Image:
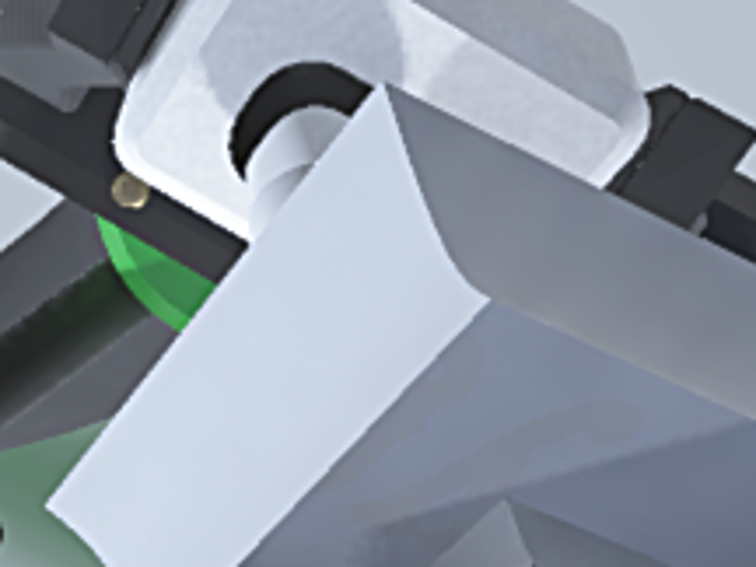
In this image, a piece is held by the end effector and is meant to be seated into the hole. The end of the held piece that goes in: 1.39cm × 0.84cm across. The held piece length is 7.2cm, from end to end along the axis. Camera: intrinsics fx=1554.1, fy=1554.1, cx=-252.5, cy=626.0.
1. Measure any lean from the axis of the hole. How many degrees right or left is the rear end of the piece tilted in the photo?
13° right.
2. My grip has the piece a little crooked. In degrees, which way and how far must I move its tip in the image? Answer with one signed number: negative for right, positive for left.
-13°
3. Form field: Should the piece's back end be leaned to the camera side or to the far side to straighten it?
The back end should be leaned 10° to the camera side.
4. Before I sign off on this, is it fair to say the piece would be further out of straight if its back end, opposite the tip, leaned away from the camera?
Yes
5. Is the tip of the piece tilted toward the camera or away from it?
toward
